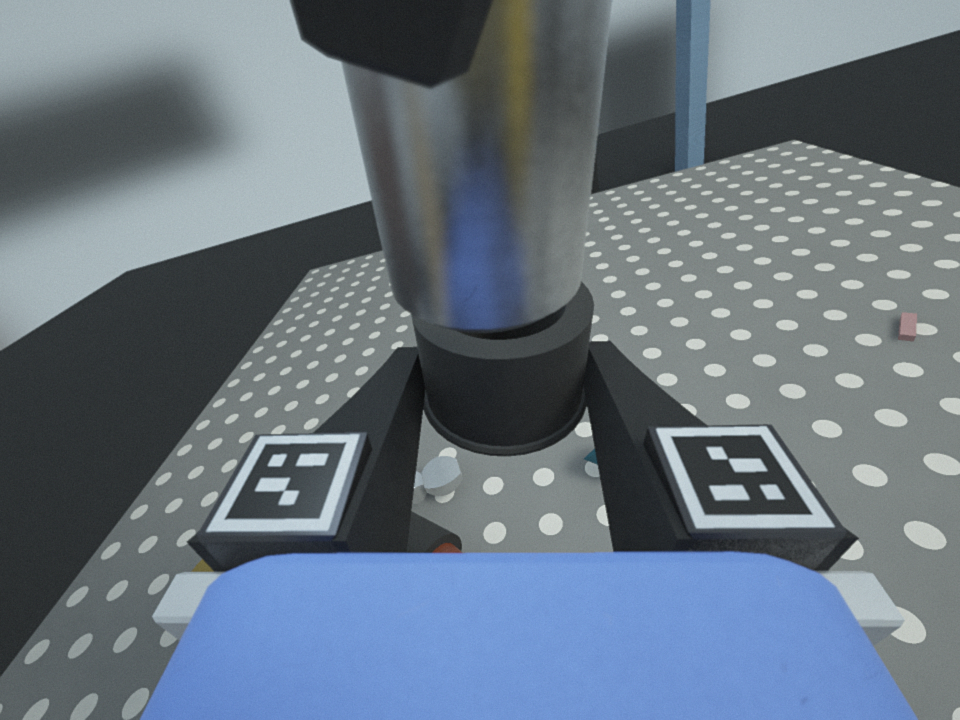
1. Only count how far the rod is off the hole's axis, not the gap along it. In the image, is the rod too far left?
Yes

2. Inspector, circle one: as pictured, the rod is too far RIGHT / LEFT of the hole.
Left

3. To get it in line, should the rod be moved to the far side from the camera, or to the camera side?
To the far side from the camera, 24.4 mm.
